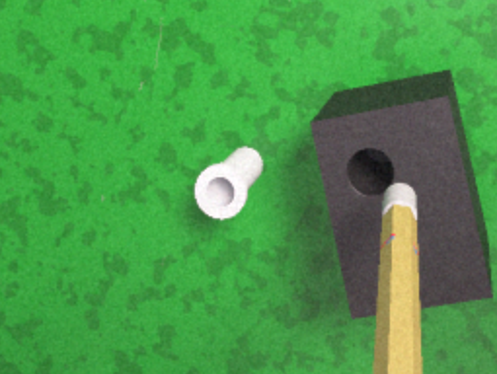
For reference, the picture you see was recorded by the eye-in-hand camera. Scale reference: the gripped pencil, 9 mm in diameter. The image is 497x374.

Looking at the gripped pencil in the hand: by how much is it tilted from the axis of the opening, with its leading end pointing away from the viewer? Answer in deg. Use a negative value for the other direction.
-4
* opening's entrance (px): [370, 172]
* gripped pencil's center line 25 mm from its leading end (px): [399, 253]
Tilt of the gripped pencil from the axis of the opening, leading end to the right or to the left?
left
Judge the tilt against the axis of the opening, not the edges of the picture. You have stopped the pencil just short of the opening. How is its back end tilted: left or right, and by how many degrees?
Right, 7°
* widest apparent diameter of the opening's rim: 48 px
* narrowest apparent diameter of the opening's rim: 45 px
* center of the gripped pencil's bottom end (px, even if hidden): [399, 197]
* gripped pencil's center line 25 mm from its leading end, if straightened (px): [389, 241]
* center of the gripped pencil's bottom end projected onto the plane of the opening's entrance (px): [406, 170]
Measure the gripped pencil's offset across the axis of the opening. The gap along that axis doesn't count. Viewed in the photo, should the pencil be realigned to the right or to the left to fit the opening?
Left
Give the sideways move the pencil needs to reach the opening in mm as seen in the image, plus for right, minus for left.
-10 mm
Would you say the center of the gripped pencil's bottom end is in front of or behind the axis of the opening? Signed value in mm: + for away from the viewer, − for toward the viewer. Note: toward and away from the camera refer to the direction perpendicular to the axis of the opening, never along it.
-4
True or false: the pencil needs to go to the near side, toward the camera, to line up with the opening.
False
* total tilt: 8°
